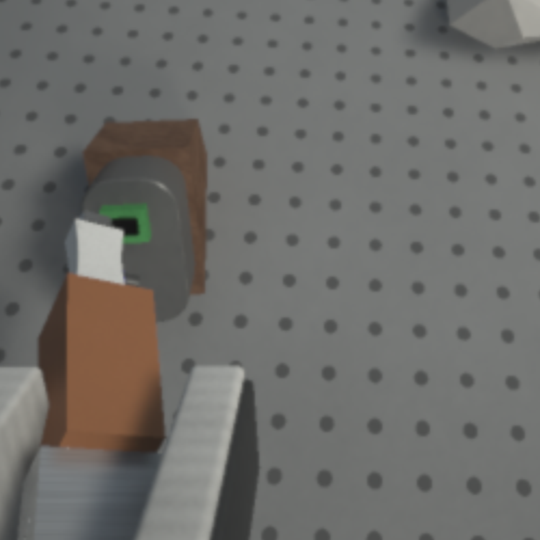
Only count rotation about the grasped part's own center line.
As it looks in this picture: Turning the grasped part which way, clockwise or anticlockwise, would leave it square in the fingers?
Anticlockwise

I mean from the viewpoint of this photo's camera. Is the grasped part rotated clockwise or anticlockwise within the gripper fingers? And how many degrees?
31° clockwise

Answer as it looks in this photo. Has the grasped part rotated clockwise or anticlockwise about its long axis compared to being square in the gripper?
Clockwise
